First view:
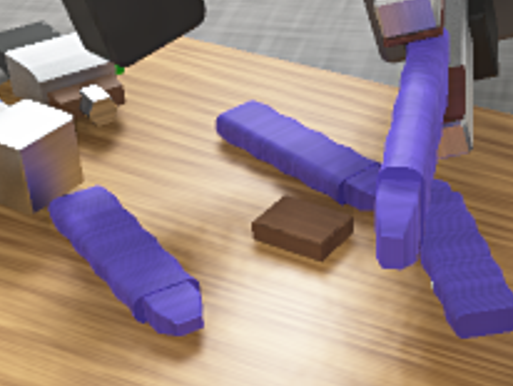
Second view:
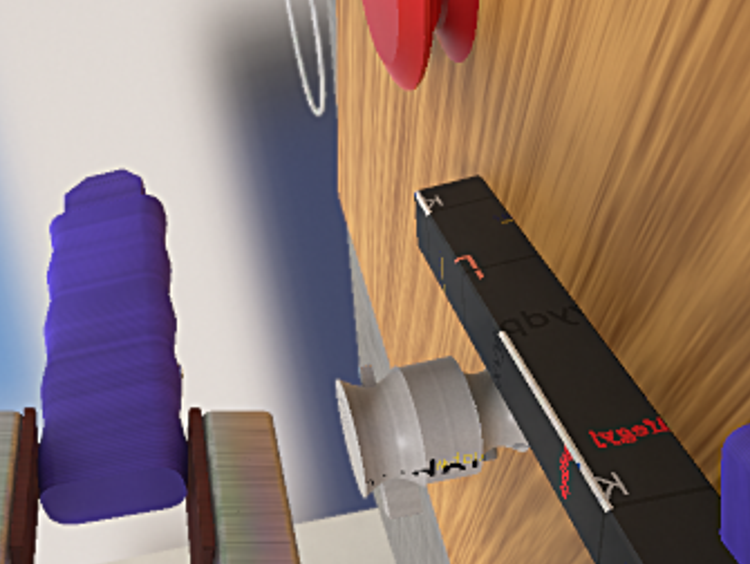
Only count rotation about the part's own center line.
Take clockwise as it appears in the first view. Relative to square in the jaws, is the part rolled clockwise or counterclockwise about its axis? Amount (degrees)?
Clockwise, 15°
